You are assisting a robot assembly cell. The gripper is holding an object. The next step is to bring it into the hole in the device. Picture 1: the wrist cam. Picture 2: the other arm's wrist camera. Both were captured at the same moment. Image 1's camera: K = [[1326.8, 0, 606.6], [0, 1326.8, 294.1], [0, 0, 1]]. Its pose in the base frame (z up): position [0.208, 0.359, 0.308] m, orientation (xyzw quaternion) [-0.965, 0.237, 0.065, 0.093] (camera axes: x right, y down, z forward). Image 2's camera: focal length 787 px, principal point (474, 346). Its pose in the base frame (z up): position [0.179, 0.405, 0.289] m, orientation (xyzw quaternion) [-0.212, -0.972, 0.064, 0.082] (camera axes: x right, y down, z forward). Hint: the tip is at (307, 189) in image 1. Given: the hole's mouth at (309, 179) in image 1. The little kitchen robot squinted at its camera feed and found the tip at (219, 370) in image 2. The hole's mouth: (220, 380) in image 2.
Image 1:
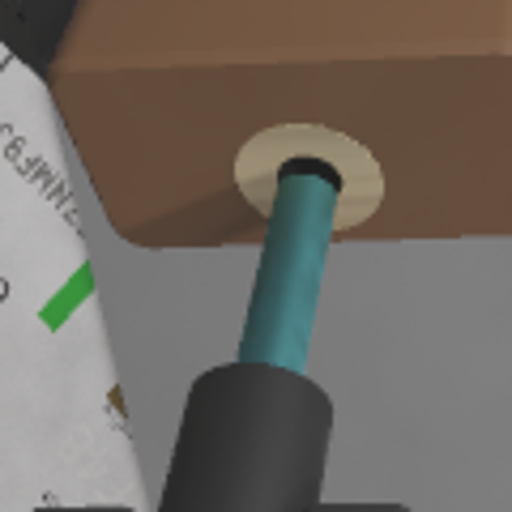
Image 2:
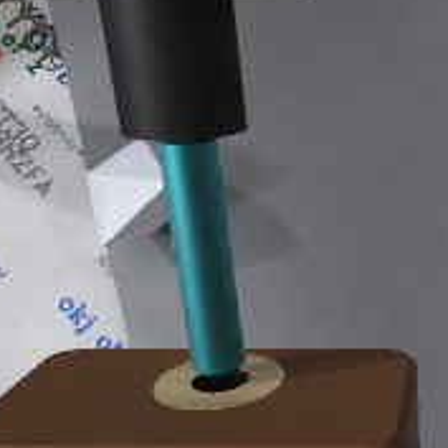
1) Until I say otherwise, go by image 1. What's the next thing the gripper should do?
It's lined up and straight, so push it straight in.
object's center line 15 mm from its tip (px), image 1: (270, 366)
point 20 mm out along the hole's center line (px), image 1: (258, 422)
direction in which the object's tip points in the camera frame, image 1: [0.00, -0.74, 0.67]
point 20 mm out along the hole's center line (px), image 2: (182, 113)
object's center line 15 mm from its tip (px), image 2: (192, 175)
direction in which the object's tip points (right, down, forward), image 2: [0.00, 0.92, 0.40]
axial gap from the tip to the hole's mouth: 0.8 mm
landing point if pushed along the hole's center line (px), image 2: (221, 379)
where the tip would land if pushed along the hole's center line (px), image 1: (309, 181)
